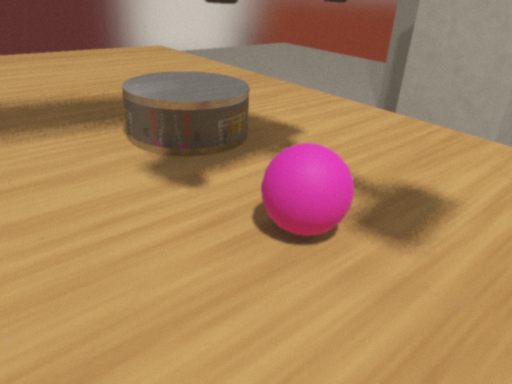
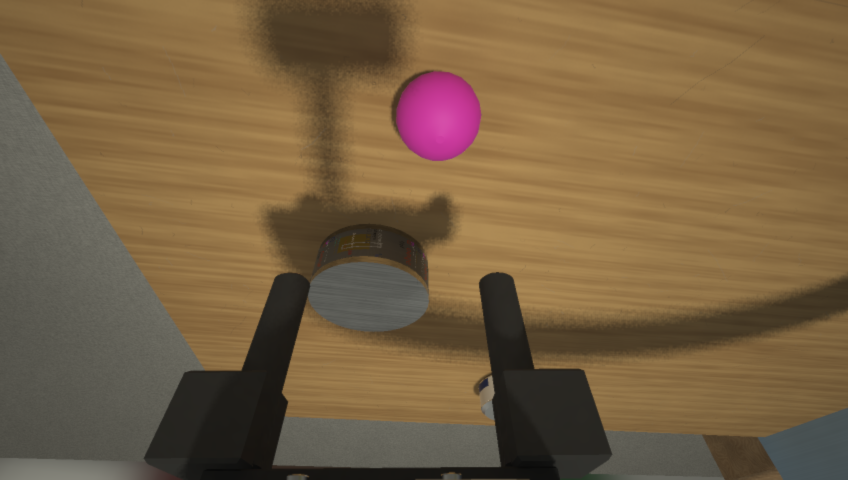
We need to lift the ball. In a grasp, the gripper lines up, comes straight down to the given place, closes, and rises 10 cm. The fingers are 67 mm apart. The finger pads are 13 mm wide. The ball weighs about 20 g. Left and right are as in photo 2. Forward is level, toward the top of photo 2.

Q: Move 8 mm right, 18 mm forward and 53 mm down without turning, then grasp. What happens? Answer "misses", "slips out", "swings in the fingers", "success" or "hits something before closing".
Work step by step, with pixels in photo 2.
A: Open fingertips: (344, 167) and (487, 167)
Their height above the table: 40 mm
Way in: clear.
Between the pads: nothing. They close 2 mm short of it.
Answer: misses

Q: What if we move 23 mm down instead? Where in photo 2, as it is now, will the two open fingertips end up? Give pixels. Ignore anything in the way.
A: (321, 240) and (472, 239)

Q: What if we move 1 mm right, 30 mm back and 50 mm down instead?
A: (344, 242) and (464, 241)

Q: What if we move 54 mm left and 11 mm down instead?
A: (187, 260) and (348, 260)
